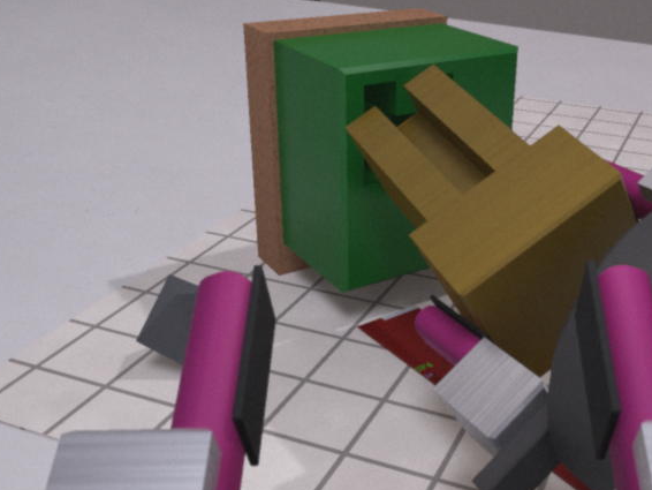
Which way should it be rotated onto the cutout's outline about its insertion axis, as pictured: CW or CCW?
CW
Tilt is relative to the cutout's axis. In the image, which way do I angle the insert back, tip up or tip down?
Tip down
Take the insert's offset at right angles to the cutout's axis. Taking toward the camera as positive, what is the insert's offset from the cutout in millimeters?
3.5 mm
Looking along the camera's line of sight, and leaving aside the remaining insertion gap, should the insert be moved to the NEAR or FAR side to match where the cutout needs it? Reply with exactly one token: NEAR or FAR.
FAR
